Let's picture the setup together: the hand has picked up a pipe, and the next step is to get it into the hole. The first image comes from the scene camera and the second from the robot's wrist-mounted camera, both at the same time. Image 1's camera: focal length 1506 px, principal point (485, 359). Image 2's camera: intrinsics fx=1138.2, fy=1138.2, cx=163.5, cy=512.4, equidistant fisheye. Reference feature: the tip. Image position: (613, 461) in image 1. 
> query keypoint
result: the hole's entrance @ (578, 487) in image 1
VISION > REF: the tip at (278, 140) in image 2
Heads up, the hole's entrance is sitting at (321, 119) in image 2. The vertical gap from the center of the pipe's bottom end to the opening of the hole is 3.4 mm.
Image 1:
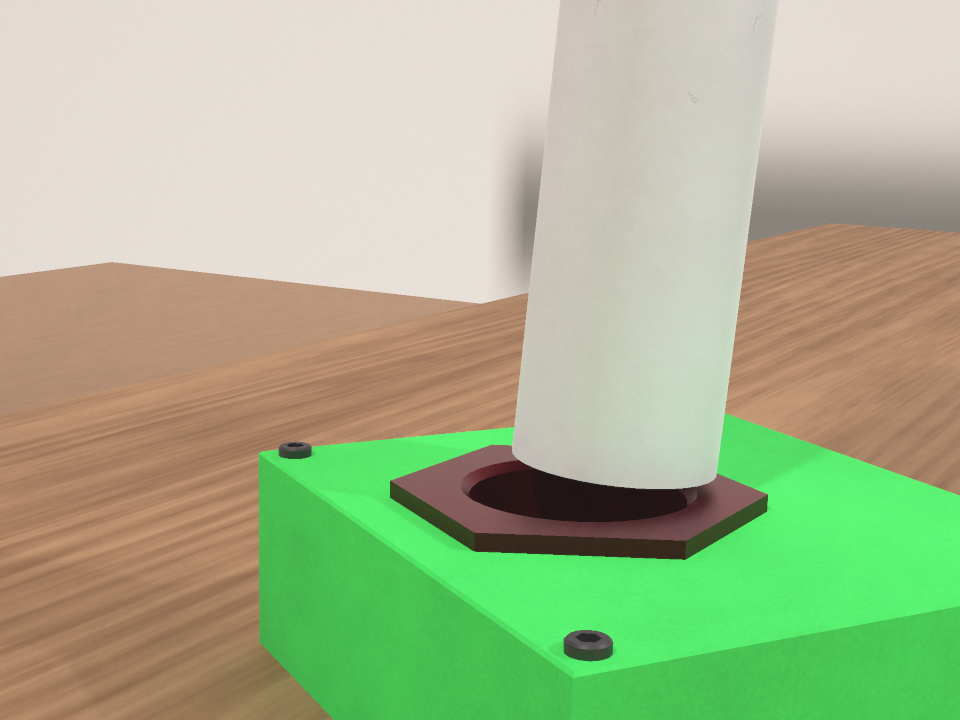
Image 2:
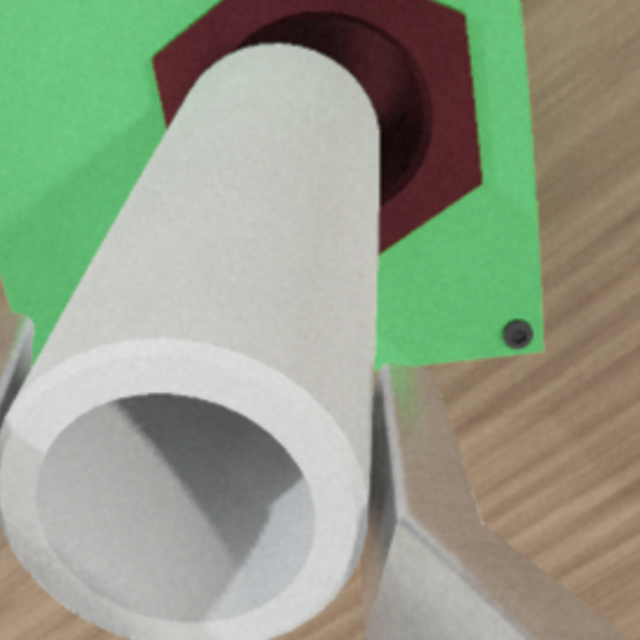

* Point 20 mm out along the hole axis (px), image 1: (582, 374)
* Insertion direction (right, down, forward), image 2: [0.09, -0.60, 0.80]
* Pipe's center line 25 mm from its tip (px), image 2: (265, 187)
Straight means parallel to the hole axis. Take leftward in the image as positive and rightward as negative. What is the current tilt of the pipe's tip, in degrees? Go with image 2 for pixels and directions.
-5°
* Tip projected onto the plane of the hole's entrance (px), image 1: (612, 480)
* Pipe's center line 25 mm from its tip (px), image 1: (630, 321)
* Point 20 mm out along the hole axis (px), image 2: (325, 154)
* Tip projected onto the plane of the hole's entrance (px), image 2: (278, 135)
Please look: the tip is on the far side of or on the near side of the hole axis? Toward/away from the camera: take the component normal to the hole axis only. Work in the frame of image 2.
Far side
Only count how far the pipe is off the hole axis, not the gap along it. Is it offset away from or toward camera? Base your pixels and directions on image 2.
Away
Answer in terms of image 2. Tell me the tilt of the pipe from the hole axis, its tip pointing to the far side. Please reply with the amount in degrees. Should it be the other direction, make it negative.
+1
